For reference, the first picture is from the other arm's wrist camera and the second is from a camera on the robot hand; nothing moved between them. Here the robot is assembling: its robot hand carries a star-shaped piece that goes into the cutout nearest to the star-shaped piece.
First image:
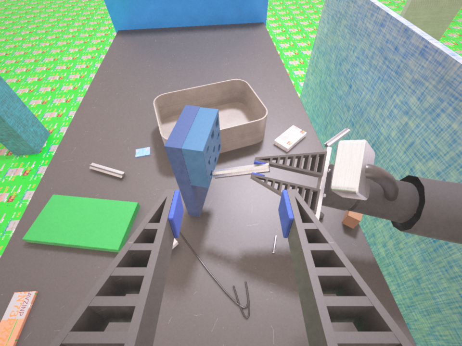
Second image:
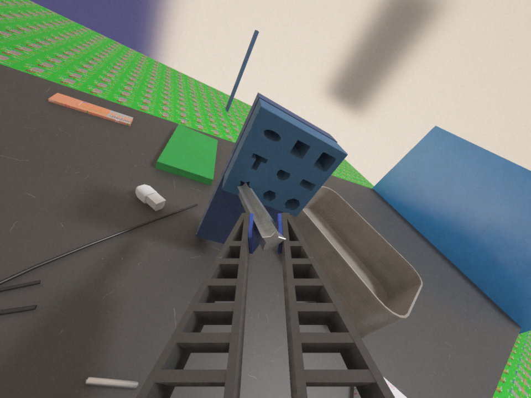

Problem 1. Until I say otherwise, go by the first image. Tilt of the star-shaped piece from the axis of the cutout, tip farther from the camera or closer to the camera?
farther
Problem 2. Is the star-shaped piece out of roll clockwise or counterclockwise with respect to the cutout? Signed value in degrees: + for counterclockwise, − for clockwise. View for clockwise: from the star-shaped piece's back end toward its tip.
28
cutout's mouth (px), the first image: [211, 173]
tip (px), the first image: [213, 174]
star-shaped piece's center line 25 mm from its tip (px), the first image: [229, 172]
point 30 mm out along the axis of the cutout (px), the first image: [231, 176]
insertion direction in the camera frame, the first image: [-0.98, -0.14, 0.13]
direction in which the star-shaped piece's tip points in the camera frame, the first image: [-0.93, 0.12, 0.34]
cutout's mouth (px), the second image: [244, 186]
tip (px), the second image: [243, 189]
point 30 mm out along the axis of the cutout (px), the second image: [243, 207]
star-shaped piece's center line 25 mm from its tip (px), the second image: [249, 199]
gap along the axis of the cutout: 4.0 mm
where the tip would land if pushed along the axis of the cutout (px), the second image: [244, 187]
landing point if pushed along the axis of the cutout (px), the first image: [211, 174]
